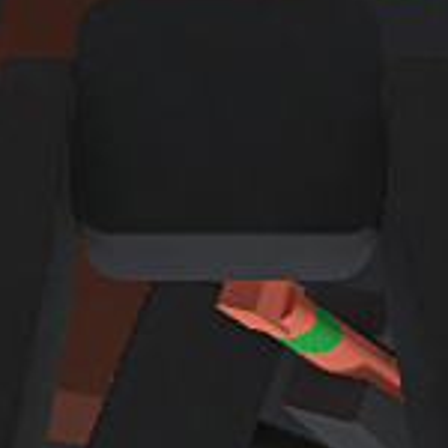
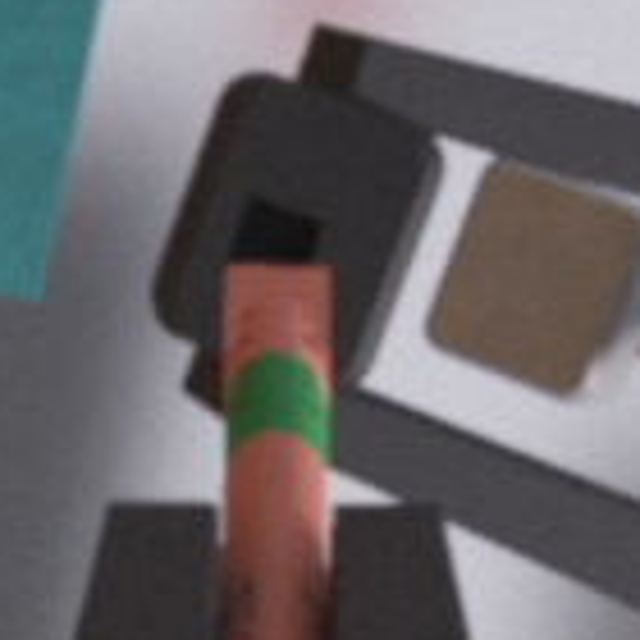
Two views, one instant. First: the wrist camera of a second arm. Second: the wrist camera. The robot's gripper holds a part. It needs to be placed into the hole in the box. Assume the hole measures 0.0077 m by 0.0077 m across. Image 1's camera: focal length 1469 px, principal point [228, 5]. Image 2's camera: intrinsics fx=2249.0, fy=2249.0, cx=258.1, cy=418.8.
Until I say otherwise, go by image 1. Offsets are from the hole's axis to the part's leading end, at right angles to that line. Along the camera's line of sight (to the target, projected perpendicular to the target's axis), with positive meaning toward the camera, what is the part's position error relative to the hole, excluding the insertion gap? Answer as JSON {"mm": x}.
{"mm": -3.3}
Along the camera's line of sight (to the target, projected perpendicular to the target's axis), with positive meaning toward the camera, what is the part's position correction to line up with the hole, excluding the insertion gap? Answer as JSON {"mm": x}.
{"mm": 3.3}
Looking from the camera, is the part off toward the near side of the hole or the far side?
Far side
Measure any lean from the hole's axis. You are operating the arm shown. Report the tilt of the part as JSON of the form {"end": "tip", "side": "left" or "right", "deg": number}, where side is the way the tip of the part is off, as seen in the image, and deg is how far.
{"end": "tip", "side": "left", "deg": 34}
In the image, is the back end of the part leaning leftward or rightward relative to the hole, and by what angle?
Rightward, 34°
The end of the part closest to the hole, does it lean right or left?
It leans left.
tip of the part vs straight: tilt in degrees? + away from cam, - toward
+9°
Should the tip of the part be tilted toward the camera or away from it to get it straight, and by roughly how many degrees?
Toward the camera, 9°
